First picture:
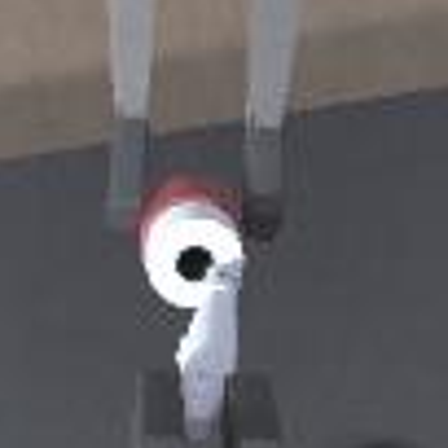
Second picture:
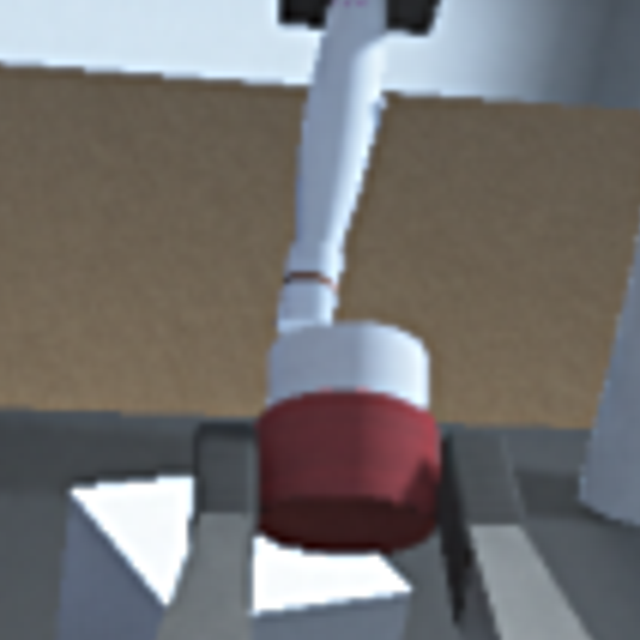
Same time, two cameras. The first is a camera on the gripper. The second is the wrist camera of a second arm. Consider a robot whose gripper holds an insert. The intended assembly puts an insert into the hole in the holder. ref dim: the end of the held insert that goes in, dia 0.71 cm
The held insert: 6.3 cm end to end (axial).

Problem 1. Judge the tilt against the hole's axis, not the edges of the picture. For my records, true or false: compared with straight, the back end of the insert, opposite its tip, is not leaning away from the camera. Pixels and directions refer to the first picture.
True
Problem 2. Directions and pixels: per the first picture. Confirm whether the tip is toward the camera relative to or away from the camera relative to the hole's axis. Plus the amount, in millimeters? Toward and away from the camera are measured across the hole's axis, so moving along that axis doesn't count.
away, 2.4 mm
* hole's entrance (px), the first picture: (195, 264)
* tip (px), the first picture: (222, 278)
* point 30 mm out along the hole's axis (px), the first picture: (202, 325)
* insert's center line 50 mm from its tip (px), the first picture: (203, 391)
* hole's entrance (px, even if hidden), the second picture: (346, 356)
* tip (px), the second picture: (302, 331)
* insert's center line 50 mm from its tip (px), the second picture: (356, 19)
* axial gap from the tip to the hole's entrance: 4.0 mm
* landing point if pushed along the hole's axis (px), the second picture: (301, 358)
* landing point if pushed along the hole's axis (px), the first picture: (221, 270)
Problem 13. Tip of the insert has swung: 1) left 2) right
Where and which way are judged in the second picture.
1
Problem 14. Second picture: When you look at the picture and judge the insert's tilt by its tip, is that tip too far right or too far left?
The tip is too far left.
